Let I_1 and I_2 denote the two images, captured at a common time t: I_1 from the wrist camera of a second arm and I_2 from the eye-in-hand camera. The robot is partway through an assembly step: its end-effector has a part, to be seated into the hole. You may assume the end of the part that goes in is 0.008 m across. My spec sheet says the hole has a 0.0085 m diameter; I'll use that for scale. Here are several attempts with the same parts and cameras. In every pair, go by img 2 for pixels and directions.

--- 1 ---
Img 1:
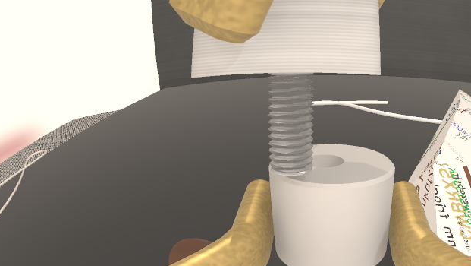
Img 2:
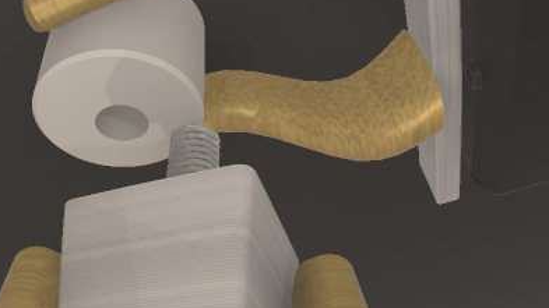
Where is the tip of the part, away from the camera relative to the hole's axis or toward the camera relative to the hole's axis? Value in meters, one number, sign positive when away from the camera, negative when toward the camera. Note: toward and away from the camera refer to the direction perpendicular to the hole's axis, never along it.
0.001
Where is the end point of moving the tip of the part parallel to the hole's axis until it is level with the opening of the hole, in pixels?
(195, 131)

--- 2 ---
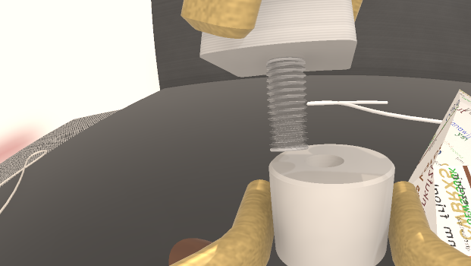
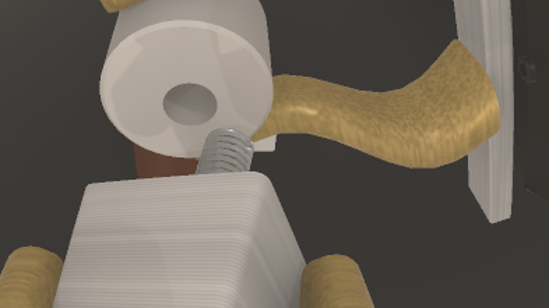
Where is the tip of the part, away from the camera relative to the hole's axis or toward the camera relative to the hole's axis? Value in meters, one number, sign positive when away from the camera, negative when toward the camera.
0.005
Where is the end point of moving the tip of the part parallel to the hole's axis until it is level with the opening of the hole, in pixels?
(230, 129)

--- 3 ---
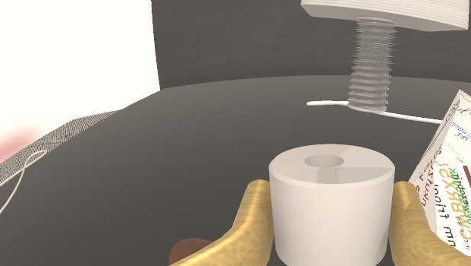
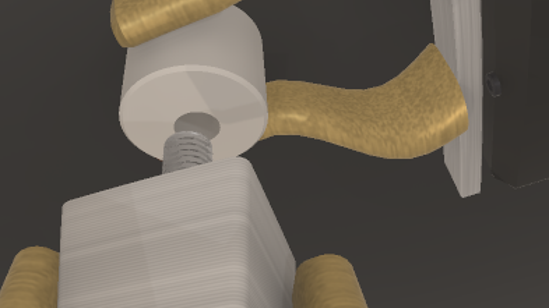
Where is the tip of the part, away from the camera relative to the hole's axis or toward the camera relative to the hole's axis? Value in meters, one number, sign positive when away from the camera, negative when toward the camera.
-0.008
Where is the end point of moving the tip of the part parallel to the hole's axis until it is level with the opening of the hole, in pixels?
(189, 95)
